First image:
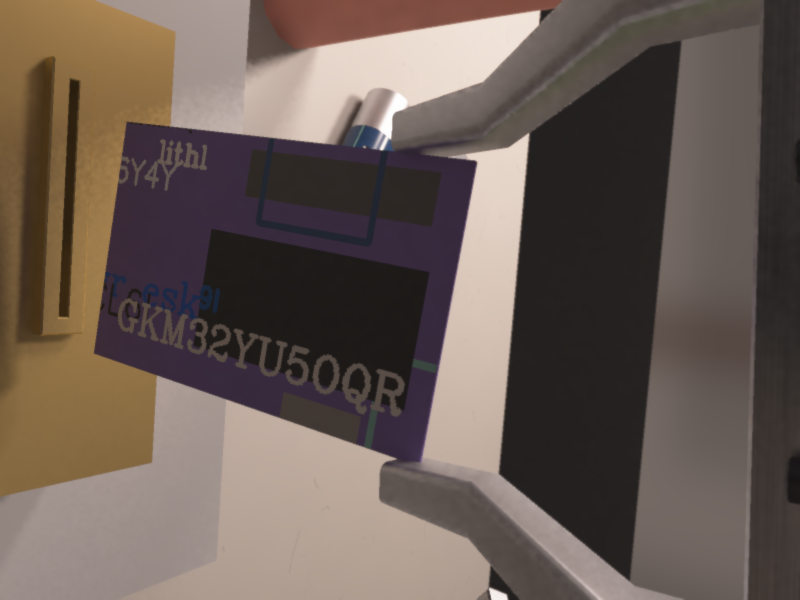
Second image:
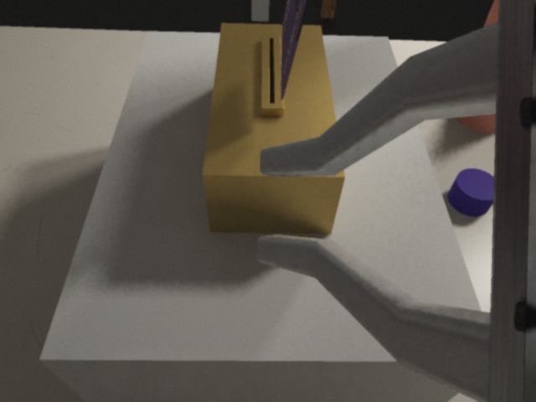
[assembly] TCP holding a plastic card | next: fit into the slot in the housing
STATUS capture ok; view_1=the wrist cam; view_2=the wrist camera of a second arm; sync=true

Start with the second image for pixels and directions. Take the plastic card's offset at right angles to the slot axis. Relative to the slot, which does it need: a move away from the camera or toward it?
away

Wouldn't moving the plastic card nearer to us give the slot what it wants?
No

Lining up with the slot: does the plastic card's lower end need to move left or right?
left

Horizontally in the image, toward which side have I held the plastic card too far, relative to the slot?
The right.

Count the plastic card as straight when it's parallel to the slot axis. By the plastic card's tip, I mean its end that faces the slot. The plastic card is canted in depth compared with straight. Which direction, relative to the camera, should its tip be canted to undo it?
Toward the camera

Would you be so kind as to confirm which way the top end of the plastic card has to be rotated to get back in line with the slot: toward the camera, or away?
Away

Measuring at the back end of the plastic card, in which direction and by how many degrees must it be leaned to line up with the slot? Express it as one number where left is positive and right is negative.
+8°

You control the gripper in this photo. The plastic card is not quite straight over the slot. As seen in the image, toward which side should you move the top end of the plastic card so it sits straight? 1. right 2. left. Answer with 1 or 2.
2

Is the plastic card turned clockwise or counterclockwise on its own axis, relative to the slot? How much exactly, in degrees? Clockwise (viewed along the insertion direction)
clockwise, 1°
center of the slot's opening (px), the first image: (69, 199)
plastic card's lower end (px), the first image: (110, 239)
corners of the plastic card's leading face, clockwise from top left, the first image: (125, 127), (128, 128), (97, 347), (93, 347)
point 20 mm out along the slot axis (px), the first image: (118, 199)
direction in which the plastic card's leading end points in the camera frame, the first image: [-0.87, -0.20, 0.45]
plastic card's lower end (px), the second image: (282, 58)
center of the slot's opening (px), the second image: (271, 67)
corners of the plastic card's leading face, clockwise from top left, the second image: (282, 24), (283, 24), (282, 98), (280, 97)
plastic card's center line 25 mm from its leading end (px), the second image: (294, 9)
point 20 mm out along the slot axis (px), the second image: (273, 29)
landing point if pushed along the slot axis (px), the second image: (281, 78)
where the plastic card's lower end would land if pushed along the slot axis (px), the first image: (86, 237)

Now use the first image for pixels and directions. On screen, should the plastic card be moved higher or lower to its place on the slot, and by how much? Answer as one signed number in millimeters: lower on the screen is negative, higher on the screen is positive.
+8.8 mm

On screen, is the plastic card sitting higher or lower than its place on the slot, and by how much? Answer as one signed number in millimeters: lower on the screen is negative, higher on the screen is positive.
-8.8 mm

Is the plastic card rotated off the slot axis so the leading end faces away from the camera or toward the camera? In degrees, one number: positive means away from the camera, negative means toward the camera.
-7

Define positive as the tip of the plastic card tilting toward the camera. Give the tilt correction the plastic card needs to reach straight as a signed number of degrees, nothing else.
-7
